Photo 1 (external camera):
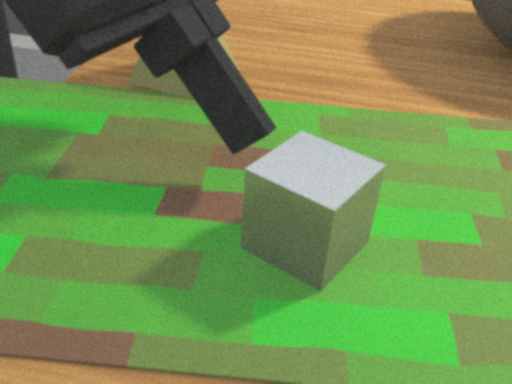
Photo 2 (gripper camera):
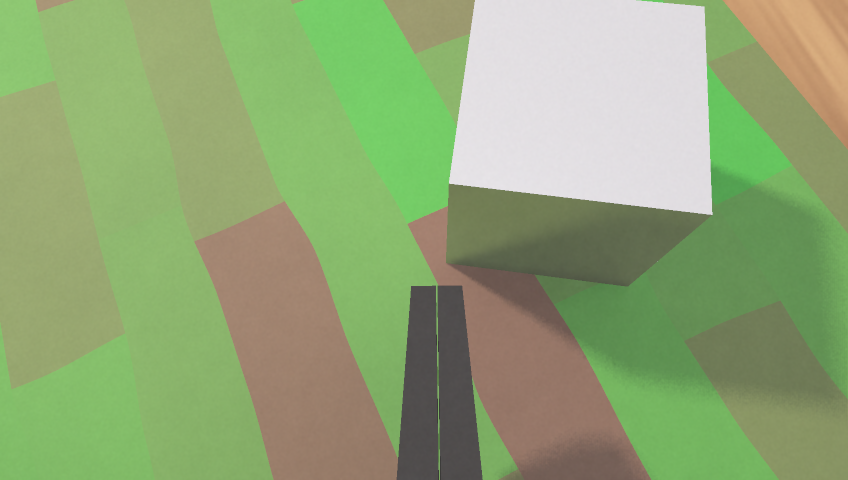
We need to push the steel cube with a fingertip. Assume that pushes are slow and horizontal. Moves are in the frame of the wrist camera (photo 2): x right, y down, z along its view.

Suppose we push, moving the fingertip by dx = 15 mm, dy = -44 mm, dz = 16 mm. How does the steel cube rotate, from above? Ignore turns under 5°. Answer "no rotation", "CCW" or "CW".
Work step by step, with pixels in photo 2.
The push goes from (437, 349) to (515, 104).
In photo 2, it goes mostly up.
The center of mass is at (559, 150). Projected to the push's height, it's at (565, 135).
The push's line passes left of the center of mass.
Pushing up, left of the center of mass, turns it clockwise.
Answer: CW
